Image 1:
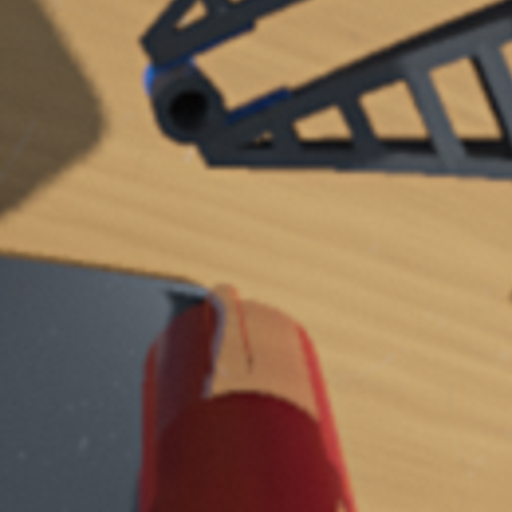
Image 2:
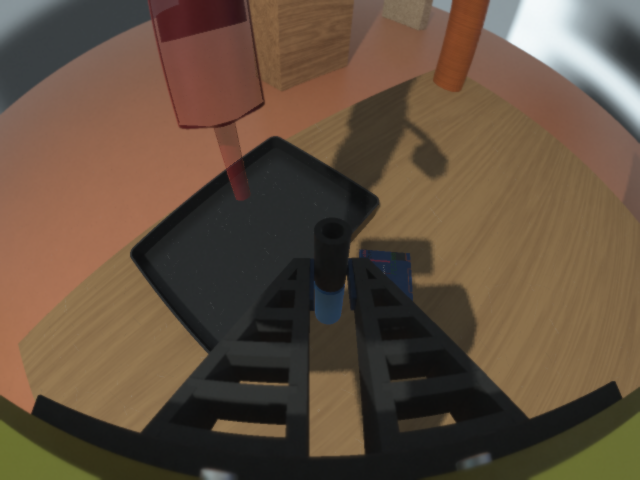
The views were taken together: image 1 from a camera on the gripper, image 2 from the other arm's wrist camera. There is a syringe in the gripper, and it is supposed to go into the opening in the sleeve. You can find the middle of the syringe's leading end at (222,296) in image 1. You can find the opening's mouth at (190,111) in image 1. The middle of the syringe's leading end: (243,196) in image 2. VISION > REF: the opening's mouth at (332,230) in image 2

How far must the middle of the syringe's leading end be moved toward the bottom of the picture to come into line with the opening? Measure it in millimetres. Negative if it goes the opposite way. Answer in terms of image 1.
-24.8
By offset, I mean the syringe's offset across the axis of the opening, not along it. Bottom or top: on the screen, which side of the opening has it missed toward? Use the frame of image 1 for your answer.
bottom
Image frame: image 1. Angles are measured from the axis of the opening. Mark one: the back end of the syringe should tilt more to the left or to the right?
right
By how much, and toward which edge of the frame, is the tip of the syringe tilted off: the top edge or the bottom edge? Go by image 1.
7° toward the top edge
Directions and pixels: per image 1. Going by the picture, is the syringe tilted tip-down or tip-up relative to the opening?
tip-up
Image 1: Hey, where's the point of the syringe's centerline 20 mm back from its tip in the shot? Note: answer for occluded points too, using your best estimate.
(230,364)
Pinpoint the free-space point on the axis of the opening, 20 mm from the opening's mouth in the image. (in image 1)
(202,133)
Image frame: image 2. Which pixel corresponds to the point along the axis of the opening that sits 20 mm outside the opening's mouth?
(336,164)
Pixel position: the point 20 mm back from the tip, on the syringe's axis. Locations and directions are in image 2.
(224,126)
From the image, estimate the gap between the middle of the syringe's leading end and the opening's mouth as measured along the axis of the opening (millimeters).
5.6 mm
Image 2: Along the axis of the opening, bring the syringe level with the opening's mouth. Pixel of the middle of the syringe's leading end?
(246,211)
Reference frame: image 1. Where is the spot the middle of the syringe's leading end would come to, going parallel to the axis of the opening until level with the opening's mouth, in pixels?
(218,285)
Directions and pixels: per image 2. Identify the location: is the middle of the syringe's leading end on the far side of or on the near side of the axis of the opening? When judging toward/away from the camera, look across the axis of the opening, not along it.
Far side
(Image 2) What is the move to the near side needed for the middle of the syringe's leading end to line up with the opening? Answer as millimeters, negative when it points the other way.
10.9
